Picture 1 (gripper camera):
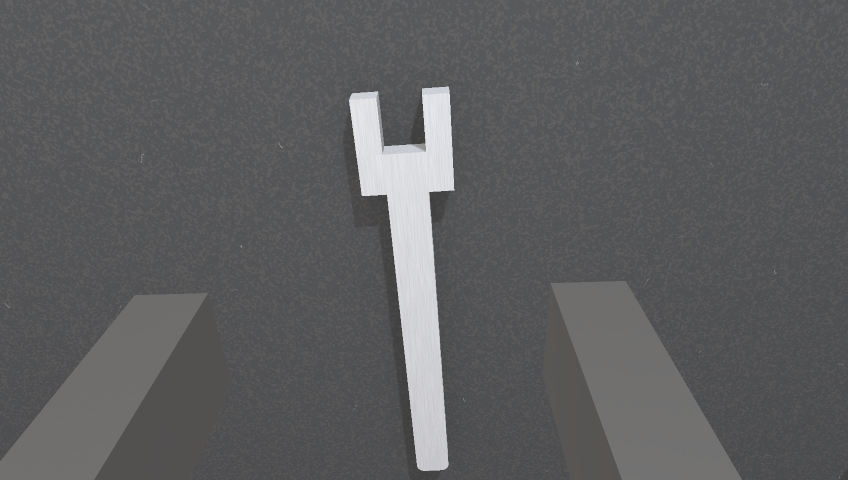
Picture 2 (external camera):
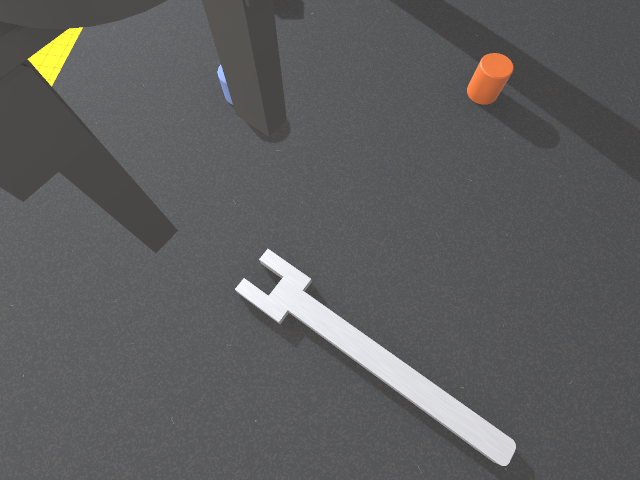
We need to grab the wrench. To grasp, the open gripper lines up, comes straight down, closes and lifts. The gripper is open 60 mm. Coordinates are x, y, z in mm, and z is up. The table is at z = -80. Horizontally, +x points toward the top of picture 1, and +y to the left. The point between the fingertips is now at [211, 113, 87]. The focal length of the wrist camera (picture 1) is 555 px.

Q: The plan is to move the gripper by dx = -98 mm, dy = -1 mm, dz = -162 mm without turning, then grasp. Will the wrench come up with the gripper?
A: Yes

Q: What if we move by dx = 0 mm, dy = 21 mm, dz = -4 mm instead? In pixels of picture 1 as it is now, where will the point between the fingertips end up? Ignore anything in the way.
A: [276, 318]

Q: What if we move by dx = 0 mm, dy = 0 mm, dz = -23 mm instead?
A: [389, 268]

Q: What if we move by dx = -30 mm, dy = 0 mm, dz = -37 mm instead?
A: [395, 336]

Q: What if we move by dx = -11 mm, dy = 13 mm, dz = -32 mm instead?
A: [340, 285]

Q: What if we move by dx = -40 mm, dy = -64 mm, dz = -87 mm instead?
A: [583, 270]

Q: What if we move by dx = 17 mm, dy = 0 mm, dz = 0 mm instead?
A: [379, 253]
